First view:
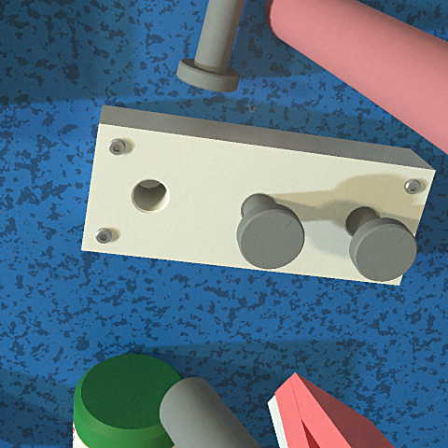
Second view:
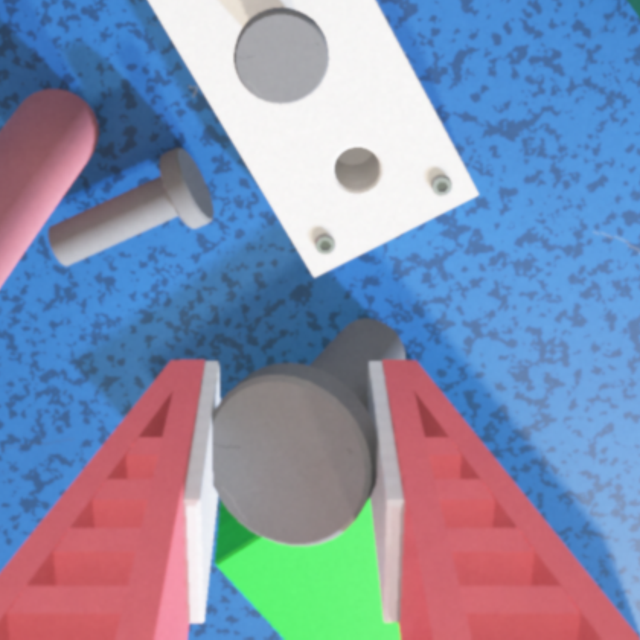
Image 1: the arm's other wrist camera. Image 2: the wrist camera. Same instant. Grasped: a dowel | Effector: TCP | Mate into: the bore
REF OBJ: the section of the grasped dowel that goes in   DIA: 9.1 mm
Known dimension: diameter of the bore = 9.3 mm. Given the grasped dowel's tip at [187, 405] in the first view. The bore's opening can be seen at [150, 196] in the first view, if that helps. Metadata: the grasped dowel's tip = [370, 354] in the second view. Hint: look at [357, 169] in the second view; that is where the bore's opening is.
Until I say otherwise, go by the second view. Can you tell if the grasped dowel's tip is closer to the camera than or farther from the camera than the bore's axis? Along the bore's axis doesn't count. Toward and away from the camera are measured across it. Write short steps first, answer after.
The second view: tip at [370, 354], bore at [357, 169]
The first view: tip at [187, 405], bore at [150, 196]
Let g be the gap along the axis, d the offset away from the second view's camera, and s the offset to the right in the second view
s ≈ -2.5 mm
In the second view it looks 23.0 mm out along the axis: 0.35 g + 0.94 d + 0.02 s = 23.0
In the first view it looks 31.7 mm out along the axis: 0.43 g - 0.46 d + 0.77 s = 31.7
Solving: g = 74.7 mm, d = -3.3 mm
=> closer

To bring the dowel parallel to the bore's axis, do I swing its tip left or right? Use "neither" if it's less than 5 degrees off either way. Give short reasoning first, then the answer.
Tip at [370, 354]
30 mm back along its center line: [292, 453]
If it were straight, that would be at [392, 516]
The difference has a component of 89.7 px left
At about 10.32 px/mm, that's 89.7 / 10.32 = 8.7 mm
Its tail end leans asin(8.7 / 30) = 17° that way, so its tip points right
=> left

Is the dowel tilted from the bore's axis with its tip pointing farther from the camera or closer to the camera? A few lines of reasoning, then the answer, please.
Tip at [370, 354]
30 mm back along its center line: [292, 453]
If it were straight, that would be at [392, 516]
The difference has a component of 61.9 px closer to the camera
At about 8.86 px/mm, that's 61.9 / 8.86 = 7.0 mm
Its tail end leans asin(7.0 / 30) = 13° that way, so its tip points farther from the camera
=> farther

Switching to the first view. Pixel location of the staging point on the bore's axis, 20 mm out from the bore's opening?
[152, 233]

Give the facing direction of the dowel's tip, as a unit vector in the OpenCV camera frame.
[-0.42, -0.14, 0.90]

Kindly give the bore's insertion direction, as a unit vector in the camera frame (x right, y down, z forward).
[-0.08, -0.30, 0.95]

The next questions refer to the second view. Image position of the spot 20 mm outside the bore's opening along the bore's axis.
[363, 208]

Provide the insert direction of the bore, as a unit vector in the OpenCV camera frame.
[0.00, -0.28, 0.96]

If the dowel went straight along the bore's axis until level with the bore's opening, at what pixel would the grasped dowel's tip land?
[342, 156]

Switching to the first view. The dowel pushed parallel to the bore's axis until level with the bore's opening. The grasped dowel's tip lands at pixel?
[165, 193]

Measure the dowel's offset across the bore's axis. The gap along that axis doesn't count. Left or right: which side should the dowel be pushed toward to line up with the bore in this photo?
left

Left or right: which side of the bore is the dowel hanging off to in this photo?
right
